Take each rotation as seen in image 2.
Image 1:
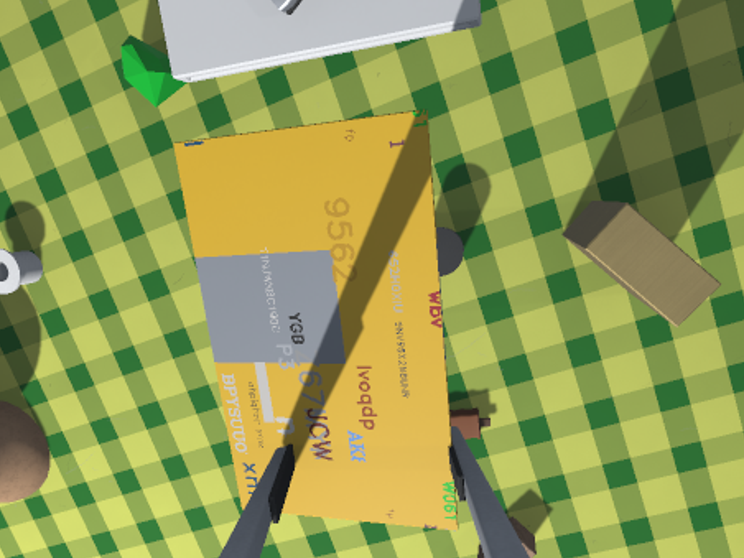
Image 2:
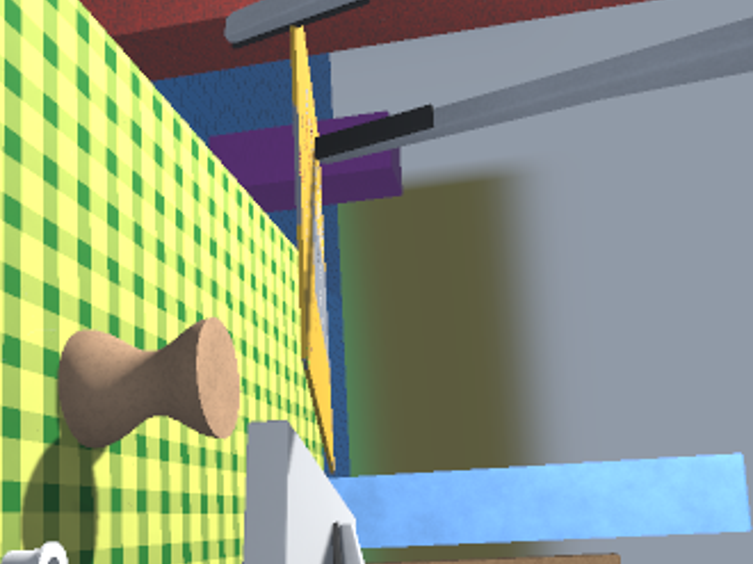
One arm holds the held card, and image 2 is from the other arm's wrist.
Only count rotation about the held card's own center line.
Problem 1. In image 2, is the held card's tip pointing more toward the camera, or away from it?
toward
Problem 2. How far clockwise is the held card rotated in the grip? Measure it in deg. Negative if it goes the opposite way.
+20
